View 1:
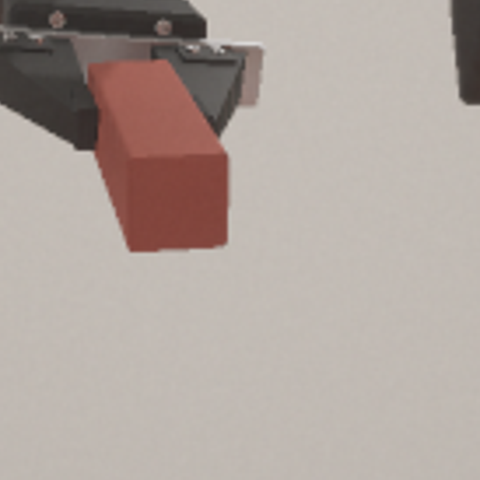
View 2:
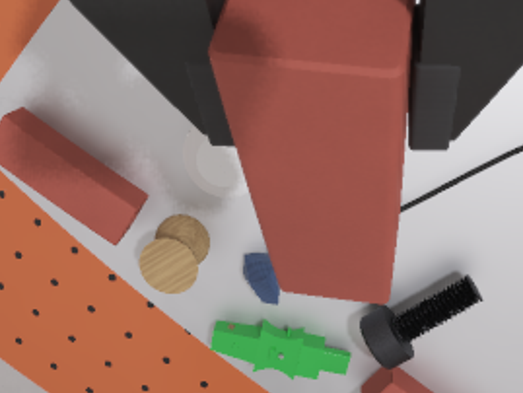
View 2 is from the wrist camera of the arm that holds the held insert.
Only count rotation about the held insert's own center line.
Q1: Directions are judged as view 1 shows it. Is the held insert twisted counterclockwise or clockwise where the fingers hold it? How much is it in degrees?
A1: 6° counterclockwise
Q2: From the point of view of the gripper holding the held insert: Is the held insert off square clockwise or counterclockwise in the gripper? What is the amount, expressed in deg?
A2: 6° clockwise
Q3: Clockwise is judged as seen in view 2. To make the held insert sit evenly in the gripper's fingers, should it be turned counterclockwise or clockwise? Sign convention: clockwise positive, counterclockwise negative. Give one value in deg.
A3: -6
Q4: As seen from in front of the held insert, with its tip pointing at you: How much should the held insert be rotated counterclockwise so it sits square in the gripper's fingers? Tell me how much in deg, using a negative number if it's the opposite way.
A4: -6
